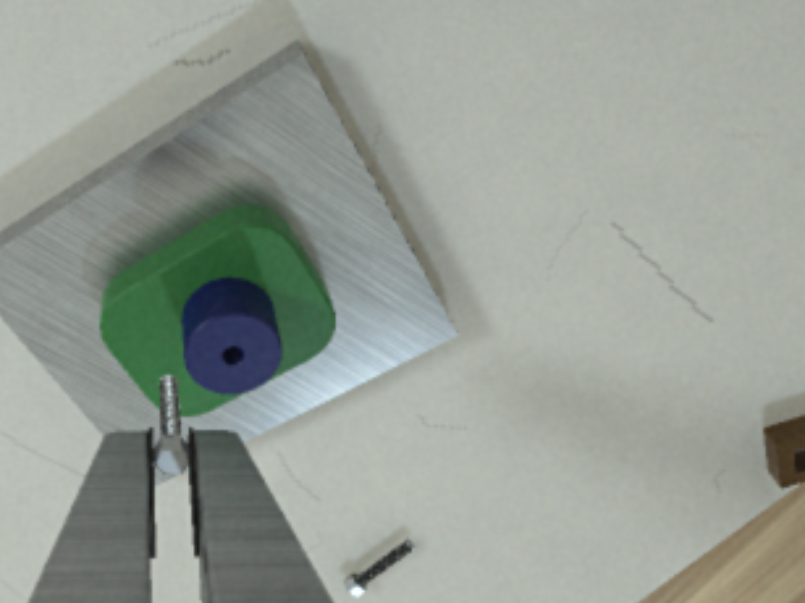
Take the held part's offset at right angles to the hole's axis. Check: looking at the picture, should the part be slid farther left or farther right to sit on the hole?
Farther right

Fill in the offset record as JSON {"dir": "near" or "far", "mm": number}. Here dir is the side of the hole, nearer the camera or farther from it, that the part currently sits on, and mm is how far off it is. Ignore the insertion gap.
{"dir": "near", "mm": 8.7}
